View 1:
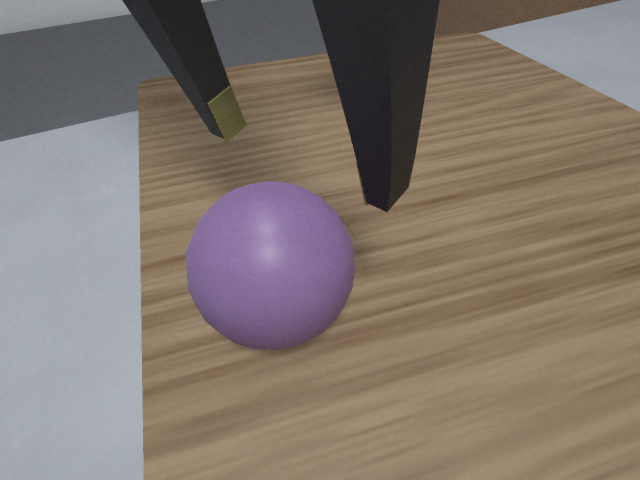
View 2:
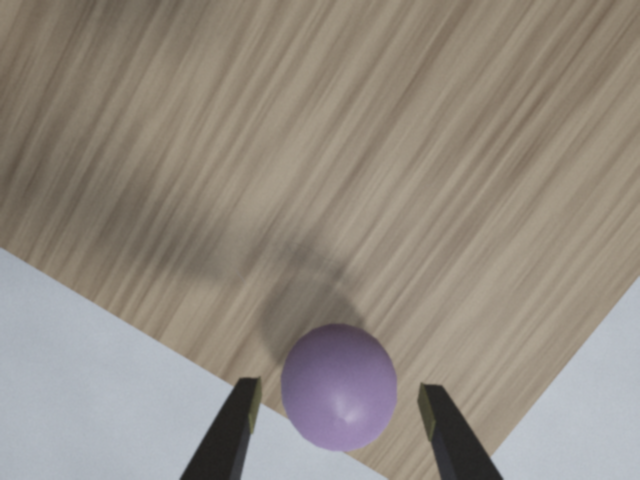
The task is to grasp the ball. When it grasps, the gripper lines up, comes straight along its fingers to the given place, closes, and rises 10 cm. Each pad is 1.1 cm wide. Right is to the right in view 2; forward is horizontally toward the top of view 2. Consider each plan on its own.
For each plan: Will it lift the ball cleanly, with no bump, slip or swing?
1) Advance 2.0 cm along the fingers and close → No.
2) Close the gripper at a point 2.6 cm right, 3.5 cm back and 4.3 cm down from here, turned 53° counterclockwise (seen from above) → No.
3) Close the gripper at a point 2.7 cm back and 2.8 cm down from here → Yes.
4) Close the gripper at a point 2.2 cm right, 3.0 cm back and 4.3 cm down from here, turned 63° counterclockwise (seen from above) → No.
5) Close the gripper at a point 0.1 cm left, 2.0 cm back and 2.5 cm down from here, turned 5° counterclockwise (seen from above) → Yes.
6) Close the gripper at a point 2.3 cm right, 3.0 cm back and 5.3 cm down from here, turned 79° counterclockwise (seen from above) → No.
